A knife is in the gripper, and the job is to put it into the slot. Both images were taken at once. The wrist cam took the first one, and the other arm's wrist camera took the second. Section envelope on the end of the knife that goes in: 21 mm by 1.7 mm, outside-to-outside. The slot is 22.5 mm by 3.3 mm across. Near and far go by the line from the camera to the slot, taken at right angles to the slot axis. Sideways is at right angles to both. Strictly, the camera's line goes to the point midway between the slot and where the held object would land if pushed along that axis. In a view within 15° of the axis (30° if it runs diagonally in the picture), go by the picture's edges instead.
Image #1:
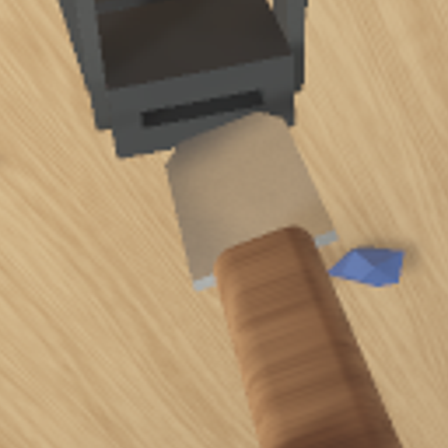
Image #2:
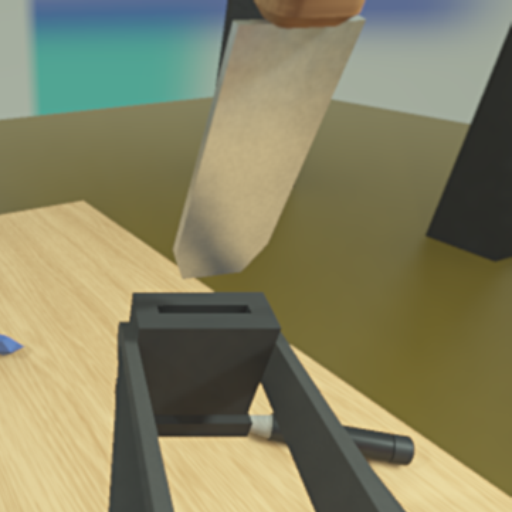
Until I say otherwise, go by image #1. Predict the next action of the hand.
Tilt the knife's back end 8° away from the viewer, pivoting on its leading end. Turn it 12° clockwise, as seen from its back end. Move the knife 2 mm to the left and 2 mm away from the viewer. Then slide it straight in.
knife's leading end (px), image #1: (219, 129)
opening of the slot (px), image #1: (202, 108)
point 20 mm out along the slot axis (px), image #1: (221, 164)
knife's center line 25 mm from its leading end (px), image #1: (239, 187)
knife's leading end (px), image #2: (211, 274)
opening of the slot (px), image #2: (203, 309)
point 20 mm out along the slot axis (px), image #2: (221, 237)
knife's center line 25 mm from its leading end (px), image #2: (245, 175)
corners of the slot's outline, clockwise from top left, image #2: (156, 305), (248, 305), (251, 313), (158, 313)
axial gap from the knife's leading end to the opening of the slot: 12 mm
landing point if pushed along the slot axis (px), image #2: (201, 314)
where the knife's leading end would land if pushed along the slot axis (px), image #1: (208, 97)
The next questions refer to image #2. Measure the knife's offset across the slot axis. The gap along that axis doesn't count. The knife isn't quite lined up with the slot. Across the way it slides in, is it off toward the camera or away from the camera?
toward
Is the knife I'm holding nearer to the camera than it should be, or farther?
It's nearer than it should be.
